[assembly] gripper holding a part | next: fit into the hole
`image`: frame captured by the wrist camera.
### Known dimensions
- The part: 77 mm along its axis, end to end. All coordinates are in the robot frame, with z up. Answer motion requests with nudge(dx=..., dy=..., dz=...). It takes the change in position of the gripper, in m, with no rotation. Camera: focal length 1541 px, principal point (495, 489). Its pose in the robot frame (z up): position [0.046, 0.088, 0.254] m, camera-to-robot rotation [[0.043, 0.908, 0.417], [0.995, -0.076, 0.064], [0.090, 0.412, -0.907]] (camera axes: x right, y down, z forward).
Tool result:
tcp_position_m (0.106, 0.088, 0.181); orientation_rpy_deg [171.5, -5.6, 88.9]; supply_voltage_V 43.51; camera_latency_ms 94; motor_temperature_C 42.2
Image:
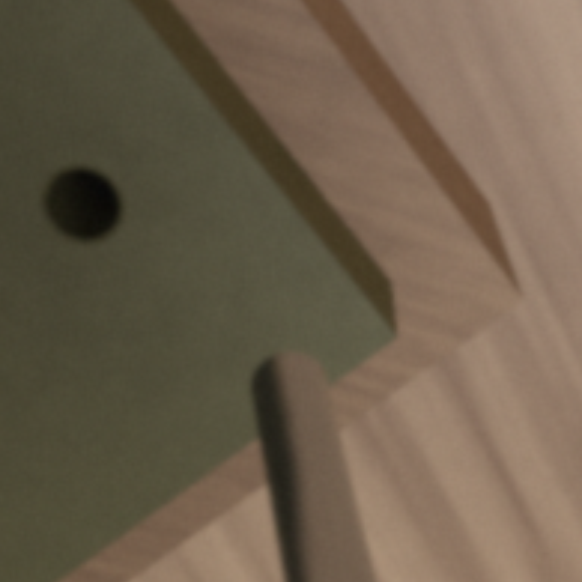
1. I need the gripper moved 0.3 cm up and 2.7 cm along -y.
nudge(dx=0.000, dy=-0.027, dz=0.003)
